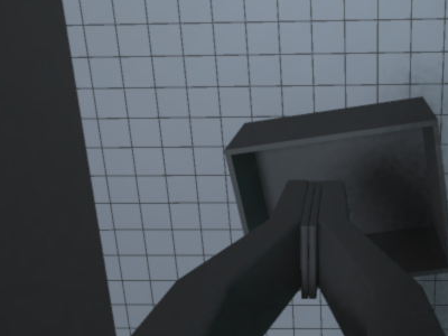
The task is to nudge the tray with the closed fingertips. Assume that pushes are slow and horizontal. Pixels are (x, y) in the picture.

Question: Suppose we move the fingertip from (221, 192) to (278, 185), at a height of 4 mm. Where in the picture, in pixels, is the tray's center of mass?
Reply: (343, 187)

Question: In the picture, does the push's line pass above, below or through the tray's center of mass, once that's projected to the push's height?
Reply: Through it

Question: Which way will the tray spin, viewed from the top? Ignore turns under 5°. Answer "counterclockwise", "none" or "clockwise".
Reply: none
